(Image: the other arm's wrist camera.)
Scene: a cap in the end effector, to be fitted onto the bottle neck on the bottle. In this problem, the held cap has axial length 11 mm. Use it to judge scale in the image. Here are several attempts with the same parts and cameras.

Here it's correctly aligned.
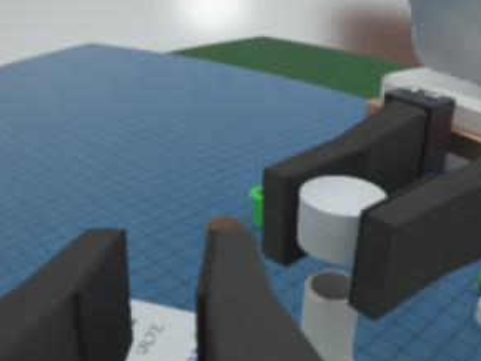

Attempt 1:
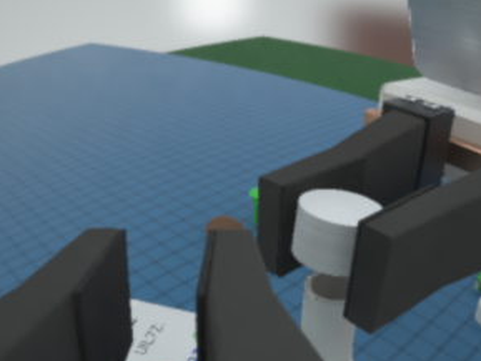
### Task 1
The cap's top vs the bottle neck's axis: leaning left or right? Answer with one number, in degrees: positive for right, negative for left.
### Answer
4
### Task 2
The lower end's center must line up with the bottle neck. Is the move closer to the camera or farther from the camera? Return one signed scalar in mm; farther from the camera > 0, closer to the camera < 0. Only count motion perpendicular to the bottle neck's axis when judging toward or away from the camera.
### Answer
3.3
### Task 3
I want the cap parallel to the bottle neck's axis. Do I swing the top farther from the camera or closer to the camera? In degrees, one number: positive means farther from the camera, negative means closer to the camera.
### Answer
-5
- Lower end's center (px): (333, 255)
